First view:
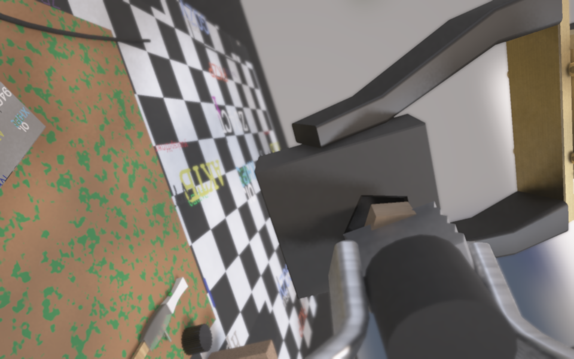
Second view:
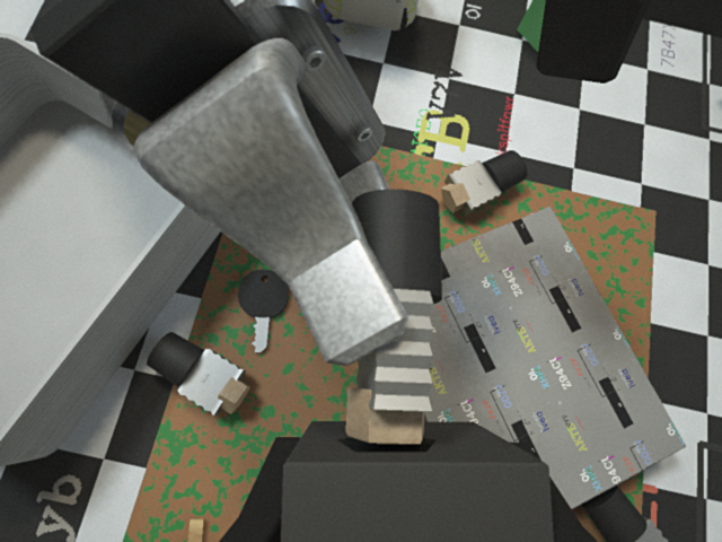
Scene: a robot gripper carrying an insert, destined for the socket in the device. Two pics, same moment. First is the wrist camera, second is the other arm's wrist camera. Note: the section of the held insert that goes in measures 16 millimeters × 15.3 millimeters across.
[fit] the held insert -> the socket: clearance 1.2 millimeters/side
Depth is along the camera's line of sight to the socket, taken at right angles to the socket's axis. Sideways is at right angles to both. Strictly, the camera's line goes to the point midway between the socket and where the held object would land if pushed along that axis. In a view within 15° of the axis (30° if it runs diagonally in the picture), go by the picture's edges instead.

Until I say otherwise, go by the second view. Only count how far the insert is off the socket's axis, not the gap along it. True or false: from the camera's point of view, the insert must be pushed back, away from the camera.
True
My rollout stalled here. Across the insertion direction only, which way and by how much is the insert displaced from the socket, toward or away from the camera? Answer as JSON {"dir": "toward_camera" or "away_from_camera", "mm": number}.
{"dir": "toward_camera", "mm": 2}
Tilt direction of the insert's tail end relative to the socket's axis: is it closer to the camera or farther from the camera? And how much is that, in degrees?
3 degrees farther
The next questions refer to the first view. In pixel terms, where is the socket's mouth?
[380, 224]
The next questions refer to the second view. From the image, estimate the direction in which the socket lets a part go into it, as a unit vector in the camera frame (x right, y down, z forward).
[0.00, 0.98, -0.17]
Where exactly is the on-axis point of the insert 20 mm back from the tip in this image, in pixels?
[390, 335]
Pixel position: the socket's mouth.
[387, 442]
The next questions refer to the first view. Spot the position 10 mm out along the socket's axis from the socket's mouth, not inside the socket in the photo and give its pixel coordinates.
[389, 241]
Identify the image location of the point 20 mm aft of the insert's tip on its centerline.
[407, 261]
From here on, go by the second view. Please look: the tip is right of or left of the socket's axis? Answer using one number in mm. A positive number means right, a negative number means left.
0
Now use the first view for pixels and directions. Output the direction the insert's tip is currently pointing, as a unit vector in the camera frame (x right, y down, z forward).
[0.06, -0.30, 0.95]
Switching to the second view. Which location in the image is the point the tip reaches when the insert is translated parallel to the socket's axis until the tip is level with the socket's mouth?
[387, 444]
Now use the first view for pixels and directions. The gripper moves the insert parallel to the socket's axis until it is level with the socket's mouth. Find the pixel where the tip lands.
[388, 222]
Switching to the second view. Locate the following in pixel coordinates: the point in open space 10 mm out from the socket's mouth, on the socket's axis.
[387, 391]
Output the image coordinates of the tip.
[387, 438]
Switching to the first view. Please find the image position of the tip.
[389, 224]
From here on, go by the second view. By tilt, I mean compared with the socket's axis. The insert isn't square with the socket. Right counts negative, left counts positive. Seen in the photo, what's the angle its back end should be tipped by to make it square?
2°
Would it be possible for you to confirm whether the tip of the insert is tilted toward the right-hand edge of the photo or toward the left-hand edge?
It is tilted toward the left-hand edge.
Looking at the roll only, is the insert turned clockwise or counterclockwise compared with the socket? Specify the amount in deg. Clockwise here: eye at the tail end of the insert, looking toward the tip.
7 degrees counterclockwise
